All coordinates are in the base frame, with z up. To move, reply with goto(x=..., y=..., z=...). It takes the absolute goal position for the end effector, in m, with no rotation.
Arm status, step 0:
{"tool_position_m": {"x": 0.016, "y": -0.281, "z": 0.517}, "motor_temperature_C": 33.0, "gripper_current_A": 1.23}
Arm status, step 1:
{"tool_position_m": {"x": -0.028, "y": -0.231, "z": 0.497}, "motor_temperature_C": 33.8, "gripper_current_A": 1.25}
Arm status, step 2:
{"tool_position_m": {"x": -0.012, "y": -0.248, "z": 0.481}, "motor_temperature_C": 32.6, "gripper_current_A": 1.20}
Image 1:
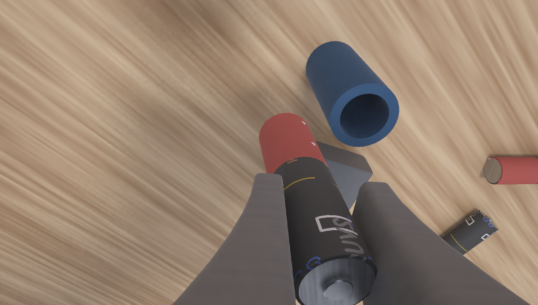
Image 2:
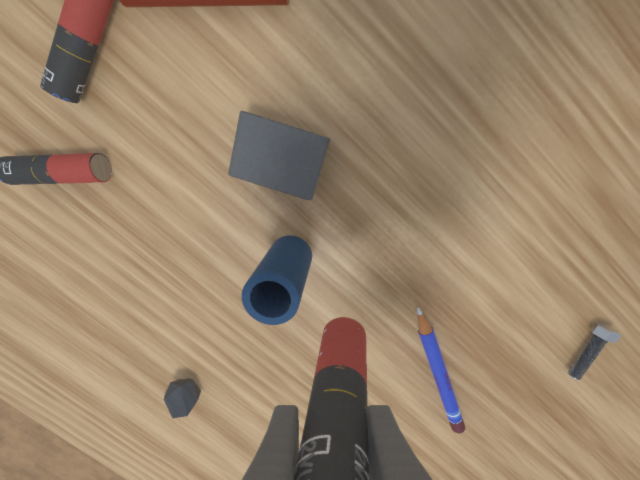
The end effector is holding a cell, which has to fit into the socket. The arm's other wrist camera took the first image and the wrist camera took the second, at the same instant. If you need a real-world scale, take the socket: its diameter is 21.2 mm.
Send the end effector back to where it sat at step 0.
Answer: goto(x=0.016, y=-0.281, z=0.517)

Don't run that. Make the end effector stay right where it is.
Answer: goto(x=-0.012, y=-0.248, z=0.481)

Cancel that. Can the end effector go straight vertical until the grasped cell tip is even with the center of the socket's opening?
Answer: goto(x=-0.012, y=-0.248, z=0.458)
